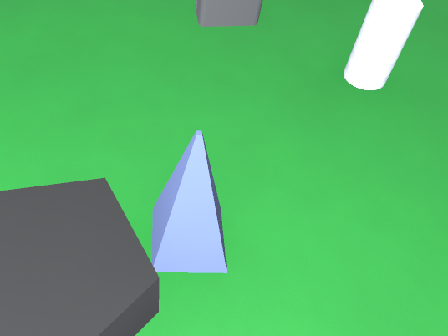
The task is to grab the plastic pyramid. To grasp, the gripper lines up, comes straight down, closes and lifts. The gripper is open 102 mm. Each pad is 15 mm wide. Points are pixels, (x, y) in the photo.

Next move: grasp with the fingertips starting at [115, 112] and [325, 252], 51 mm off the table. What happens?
It's held firmly, and lifts cleanly.
